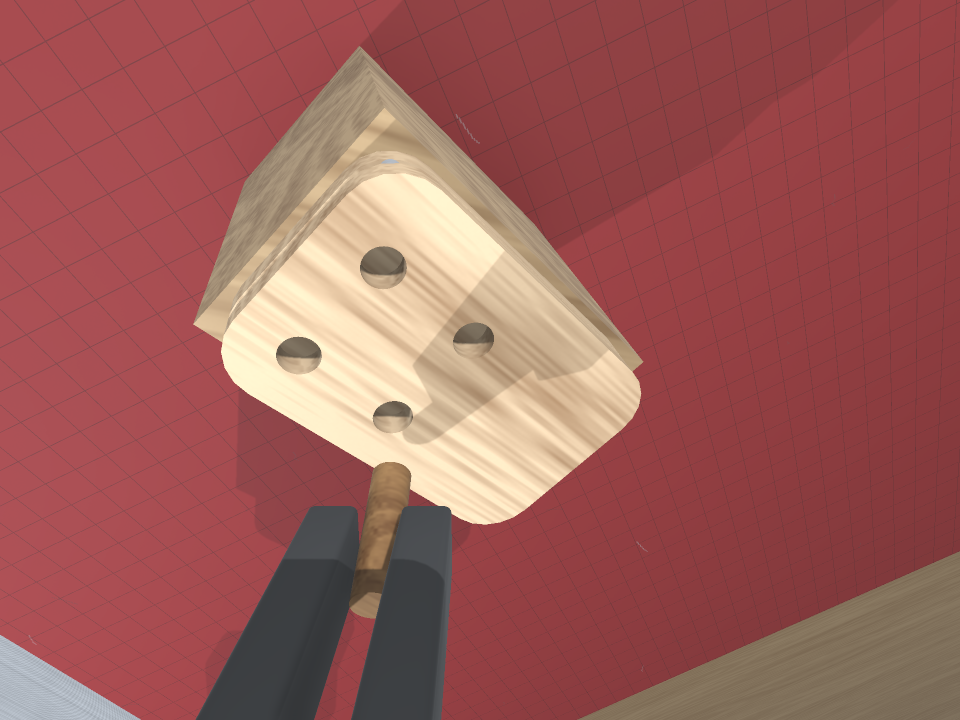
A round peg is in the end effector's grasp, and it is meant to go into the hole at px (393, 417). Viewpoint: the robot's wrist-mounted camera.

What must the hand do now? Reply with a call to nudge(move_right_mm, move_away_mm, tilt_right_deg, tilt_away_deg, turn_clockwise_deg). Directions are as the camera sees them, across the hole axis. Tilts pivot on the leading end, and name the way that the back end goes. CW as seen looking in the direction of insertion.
nudge(2.1, -10.6, 12, -5, 0)
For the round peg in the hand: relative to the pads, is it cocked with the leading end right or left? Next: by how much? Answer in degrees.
0 degrees
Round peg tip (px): x=391, y=475
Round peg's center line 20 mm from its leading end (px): x=381, y=546
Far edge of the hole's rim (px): x=395, y=433
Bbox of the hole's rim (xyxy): [372, 401, 412, 433]
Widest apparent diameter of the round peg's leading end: 39 px
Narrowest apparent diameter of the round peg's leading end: 26 px
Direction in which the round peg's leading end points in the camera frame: [0.00, -0.61, 0.79]
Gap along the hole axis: 0.008 m
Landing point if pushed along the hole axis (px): x=388, y=452
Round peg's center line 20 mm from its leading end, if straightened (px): x=400, y=539
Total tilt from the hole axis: 13 degrees
